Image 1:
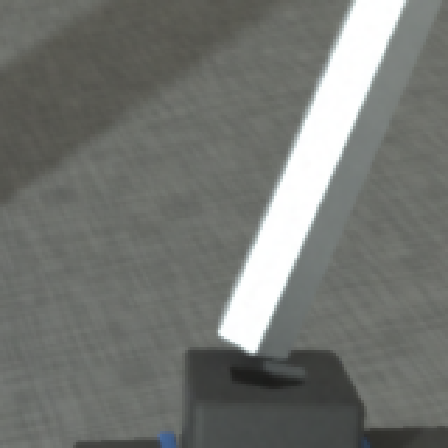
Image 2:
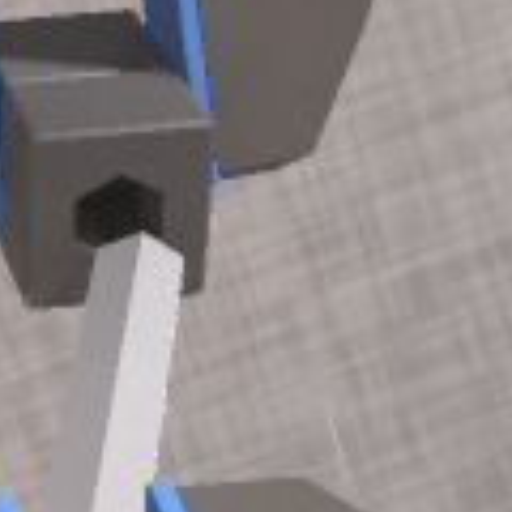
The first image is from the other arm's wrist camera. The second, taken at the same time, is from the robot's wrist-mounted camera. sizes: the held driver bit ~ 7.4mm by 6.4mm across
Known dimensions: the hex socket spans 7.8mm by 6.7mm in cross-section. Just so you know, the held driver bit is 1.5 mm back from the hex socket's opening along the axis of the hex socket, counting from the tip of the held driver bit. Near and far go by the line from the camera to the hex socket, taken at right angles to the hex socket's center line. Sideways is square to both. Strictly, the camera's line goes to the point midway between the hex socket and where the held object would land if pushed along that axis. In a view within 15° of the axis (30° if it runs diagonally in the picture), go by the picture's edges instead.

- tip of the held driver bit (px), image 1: (250, 345)
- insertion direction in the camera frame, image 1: [0.02, 0.96, 0.28]

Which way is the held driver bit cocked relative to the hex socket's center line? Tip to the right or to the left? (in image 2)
right

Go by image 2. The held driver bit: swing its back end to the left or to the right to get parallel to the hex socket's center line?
right
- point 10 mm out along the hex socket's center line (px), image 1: (274, 266)
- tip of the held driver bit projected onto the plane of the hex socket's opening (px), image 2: (133, 261)

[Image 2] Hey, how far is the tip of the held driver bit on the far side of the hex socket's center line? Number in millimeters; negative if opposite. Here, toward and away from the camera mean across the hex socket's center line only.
+4.1
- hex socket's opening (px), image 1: (269, 374)
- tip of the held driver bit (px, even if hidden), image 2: (138, 271)
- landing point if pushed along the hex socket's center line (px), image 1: (249, 360)
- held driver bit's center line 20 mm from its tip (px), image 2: (113, 414)
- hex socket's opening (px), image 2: (118, 219)
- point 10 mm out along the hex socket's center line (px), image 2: (153, 282)
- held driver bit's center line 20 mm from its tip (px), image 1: (336, 139)

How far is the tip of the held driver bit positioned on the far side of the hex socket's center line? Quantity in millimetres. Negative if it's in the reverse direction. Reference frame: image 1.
+3.7

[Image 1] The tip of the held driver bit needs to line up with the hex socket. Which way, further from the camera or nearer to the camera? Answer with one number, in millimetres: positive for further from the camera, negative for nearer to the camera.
-3.7
